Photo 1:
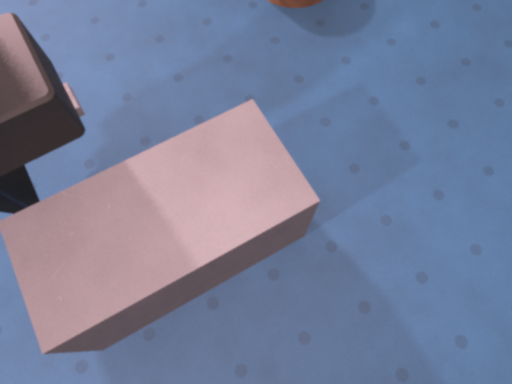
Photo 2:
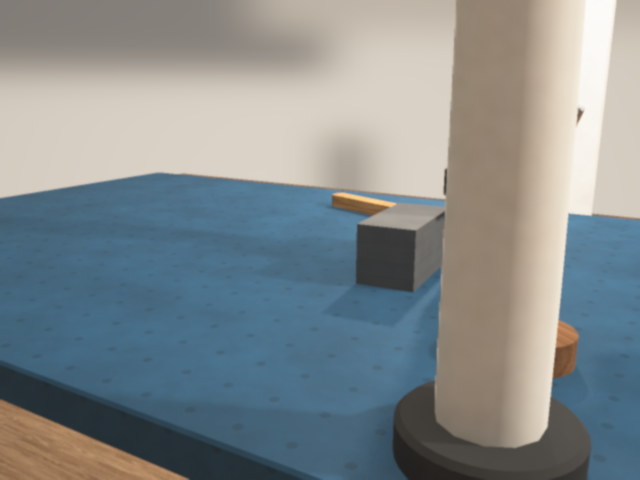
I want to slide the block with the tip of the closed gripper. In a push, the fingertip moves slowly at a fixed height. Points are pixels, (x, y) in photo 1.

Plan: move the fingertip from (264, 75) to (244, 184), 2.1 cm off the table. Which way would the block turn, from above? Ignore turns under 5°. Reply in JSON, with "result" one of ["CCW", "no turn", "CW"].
{"result": "CW"}
